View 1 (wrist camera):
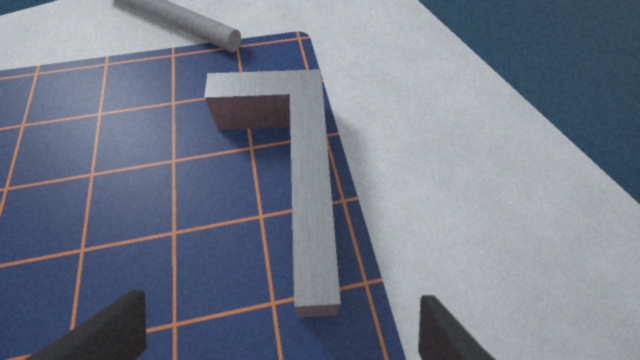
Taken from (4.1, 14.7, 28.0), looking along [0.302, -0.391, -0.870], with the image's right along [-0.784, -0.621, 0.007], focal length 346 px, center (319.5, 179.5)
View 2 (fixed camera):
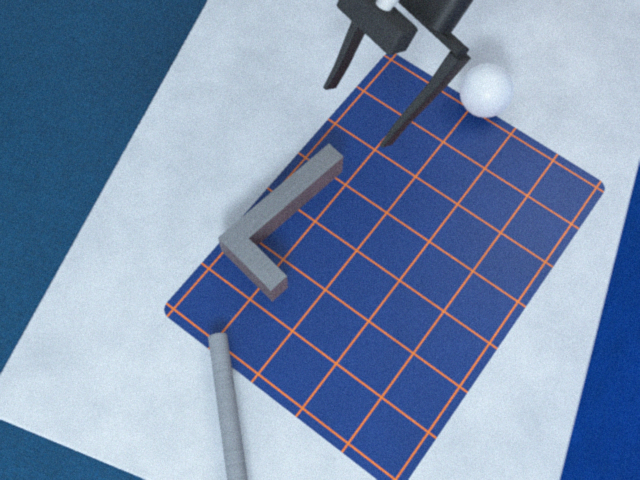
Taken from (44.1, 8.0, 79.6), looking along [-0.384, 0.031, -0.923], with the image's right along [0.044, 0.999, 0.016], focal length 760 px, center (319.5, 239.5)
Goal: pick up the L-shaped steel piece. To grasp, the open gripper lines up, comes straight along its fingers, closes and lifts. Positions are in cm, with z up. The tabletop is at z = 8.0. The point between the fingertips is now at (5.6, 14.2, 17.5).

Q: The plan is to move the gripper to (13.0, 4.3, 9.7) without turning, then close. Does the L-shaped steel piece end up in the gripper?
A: Yes.

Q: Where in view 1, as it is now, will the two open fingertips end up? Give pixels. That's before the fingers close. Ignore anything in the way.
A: (251, 135) and (368, 137)

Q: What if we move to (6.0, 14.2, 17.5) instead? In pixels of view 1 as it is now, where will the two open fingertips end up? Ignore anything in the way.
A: (137, 311) and (407, 316)

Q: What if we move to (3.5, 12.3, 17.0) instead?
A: (252, 317) and (511, 321)

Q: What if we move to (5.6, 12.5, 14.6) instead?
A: (217, 293) and (422, 296)

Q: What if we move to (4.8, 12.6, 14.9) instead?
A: (230, 307) and (444, 311)

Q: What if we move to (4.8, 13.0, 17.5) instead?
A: (200, 301) and (466, 306)

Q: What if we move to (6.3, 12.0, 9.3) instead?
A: (241, 297) and (389, 299)

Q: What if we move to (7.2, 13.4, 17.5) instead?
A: (135, 264) and (388, 268)

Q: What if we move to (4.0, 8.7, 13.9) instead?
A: (315, 246) and (498, 250)
